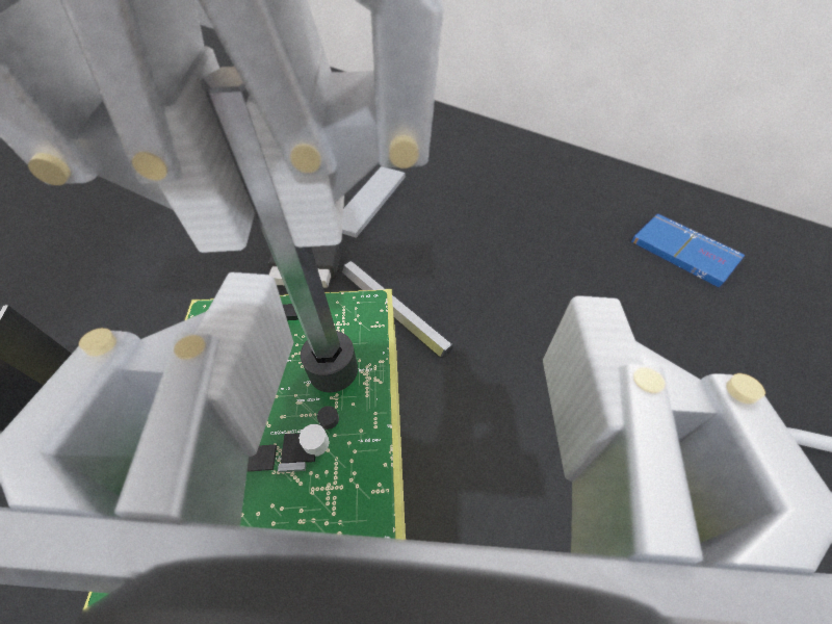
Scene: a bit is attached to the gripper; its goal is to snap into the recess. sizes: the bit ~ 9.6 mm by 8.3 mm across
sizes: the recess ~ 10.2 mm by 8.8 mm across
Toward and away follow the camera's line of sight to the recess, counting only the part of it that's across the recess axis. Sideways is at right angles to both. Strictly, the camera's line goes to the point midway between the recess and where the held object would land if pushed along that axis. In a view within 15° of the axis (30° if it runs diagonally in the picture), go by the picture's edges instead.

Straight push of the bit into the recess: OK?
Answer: Yes. It's lined up and straight, so push it straight in.

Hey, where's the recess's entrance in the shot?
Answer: (326, 350)

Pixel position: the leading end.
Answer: (325, 347)

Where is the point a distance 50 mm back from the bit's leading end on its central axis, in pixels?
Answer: (282, 226)

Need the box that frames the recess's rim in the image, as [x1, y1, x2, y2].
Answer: [311, 339, 341, 363]

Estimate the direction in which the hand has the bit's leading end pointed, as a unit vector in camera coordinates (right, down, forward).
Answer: [0.01, 0.60, 0.80]

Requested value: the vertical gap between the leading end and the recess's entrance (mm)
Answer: 1.9 mm

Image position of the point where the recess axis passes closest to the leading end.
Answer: (325, 347)

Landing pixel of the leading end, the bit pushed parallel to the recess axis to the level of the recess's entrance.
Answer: (326, 350)
